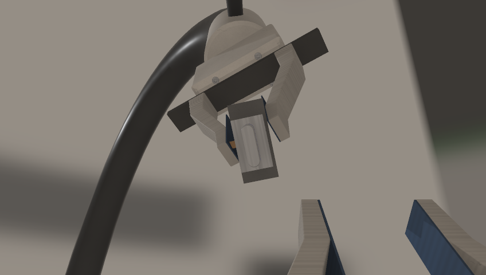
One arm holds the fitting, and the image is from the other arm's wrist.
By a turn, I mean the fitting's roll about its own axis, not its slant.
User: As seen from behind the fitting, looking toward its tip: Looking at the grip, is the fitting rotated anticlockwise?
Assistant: Yes
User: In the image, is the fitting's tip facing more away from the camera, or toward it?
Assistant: Toward
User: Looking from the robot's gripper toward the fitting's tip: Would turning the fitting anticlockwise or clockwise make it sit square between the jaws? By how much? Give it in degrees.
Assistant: 15.6 degrees clockwise
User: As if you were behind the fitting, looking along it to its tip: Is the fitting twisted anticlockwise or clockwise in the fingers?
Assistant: Anticlockwise
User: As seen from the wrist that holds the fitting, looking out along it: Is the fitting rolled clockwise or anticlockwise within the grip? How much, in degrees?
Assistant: 15.6 degrees anticlockwise
